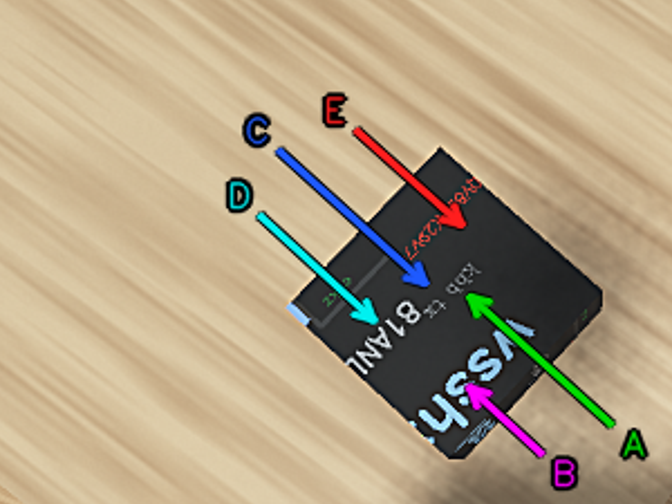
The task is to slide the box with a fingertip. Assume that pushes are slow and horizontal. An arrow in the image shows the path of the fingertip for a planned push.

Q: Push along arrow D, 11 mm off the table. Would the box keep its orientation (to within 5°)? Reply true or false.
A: false
